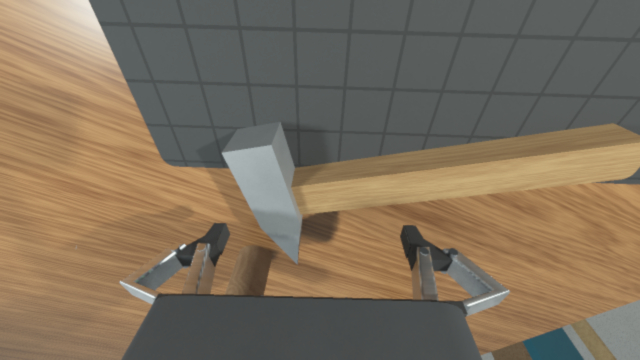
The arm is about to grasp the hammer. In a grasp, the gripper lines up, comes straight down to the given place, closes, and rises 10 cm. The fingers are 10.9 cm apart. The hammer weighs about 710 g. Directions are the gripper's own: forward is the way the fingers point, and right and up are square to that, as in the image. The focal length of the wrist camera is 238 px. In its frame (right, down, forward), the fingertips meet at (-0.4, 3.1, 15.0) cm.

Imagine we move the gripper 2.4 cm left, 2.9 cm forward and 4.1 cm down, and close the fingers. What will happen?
It swings in the fingers, since they grip too far from its center of mass.
